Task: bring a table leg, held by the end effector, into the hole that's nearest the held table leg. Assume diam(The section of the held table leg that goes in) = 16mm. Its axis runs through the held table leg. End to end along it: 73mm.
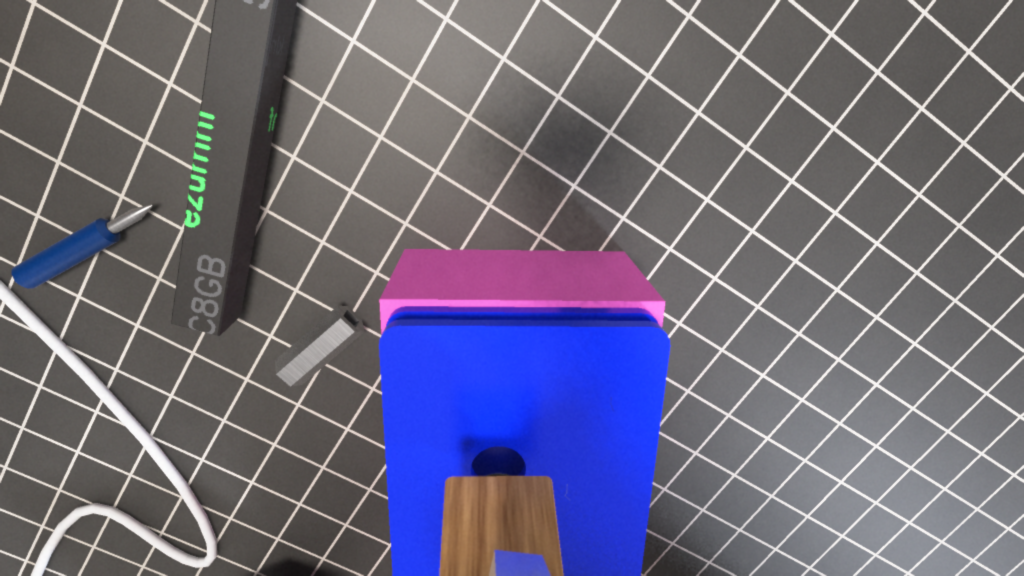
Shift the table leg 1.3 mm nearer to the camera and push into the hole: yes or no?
No. That move goes the wrong way. Move the table leg 1.3 mm further from the camera. Then push it straight in.
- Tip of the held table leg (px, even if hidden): (497, 494)
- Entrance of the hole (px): (498, 469)
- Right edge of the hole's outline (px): (525, 468)
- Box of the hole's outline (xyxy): [470, 446, 525, 492]
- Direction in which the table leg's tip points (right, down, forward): [-0.04, -0.33, 0.94]
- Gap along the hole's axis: 12.6 mm
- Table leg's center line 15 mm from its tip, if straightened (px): (498, 532)
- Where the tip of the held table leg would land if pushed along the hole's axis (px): (496, 466)
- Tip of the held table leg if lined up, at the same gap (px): (499, 497)
